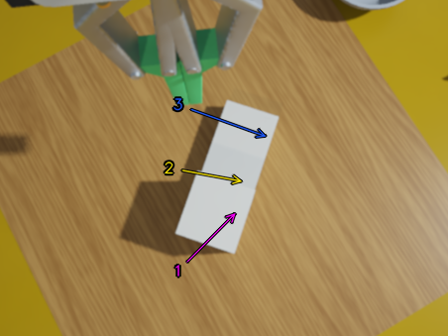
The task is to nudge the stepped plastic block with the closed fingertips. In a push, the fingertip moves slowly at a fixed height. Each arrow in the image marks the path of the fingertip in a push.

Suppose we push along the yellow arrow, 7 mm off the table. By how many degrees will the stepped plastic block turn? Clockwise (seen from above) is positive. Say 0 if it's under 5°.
33
